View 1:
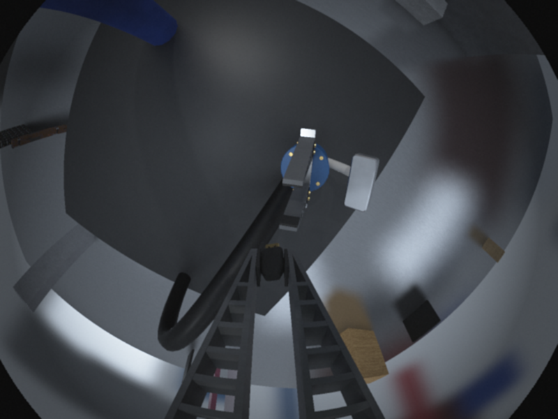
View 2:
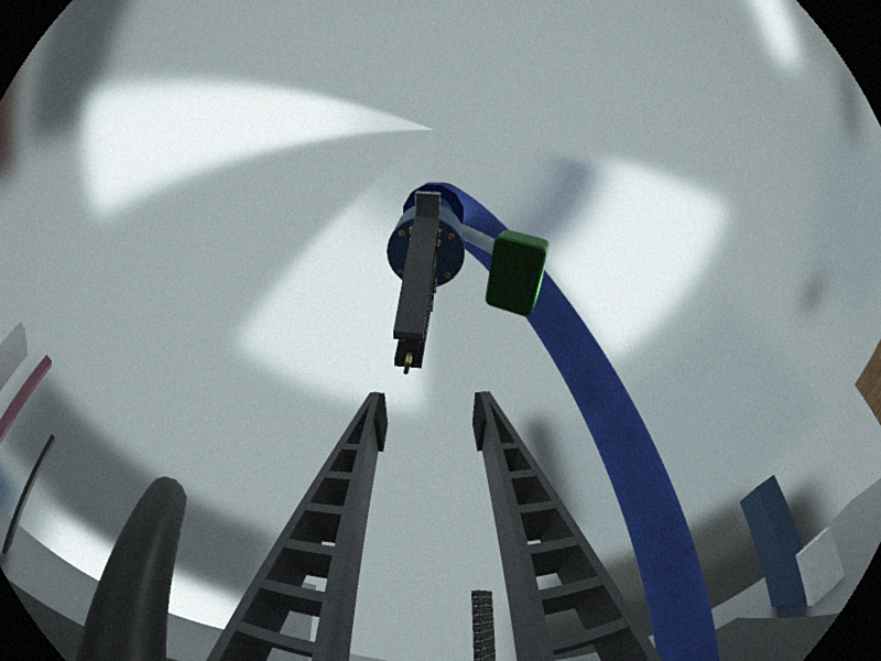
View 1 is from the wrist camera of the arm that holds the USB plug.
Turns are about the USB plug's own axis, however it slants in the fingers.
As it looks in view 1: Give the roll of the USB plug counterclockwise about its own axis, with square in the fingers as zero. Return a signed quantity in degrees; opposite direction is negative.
9.6
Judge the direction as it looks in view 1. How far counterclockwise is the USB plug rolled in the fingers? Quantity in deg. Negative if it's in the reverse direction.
9.6
